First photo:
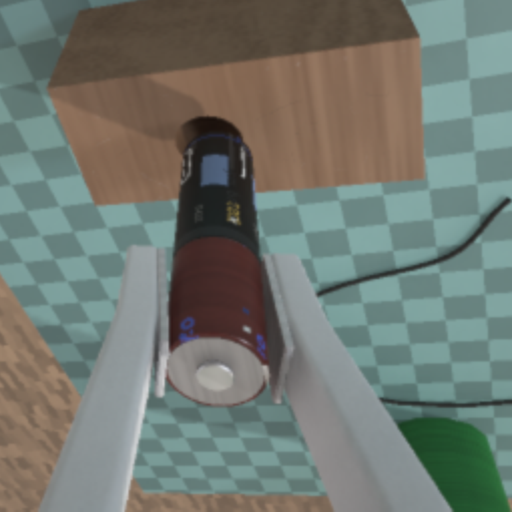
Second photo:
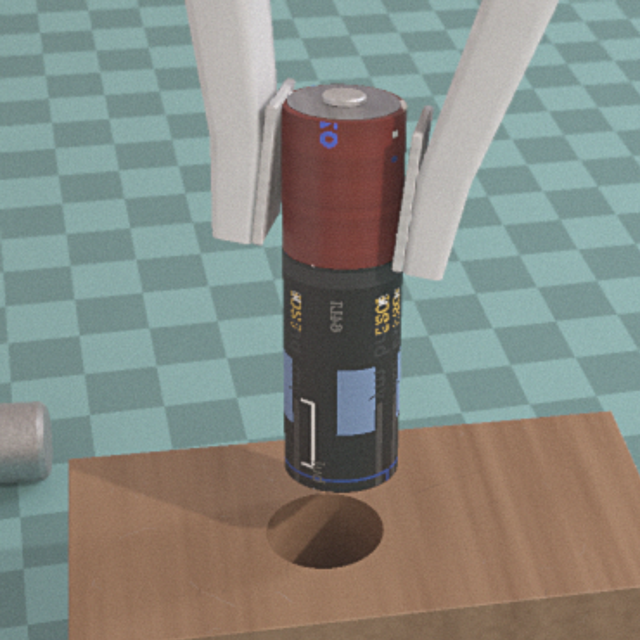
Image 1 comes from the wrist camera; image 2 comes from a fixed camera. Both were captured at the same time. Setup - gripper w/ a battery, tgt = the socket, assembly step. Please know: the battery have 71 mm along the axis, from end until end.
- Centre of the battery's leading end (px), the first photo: (217, 160)
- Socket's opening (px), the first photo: (209, 142)
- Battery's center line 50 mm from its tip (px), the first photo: (216, 291)
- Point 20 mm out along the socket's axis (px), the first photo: (207, 188)
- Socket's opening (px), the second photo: (325, 530)
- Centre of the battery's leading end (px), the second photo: (341, 465)
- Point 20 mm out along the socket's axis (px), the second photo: (323, 446)
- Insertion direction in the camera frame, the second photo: [-0.07, 0.81, 0.59]
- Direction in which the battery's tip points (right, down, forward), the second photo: [-0.07, 0.88, 0.47]
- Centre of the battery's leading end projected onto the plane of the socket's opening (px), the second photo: (342, 516)
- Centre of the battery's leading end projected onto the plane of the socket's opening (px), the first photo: (218, 132)
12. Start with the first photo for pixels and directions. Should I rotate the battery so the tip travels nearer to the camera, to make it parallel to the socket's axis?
Yes
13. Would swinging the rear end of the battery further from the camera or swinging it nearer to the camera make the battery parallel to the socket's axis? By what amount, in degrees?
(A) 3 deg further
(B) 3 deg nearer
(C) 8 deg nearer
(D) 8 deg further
D
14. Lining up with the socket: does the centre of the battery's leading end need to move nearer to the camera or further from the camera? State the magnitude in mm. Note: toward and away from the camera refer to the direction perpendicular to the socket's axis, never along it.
Further, 4 mm
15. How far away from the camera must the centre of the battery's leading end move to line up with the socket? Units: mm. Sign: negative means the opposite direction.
4
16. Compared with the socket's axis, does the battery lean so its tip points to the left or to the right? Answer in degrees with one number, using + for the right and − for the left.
0
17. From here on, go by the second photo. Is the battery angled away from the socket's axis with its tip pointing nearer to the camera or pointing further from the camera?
Nearer
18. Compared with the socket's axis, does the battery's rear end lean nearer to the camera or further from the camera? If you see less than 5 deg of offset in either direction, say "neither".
Further
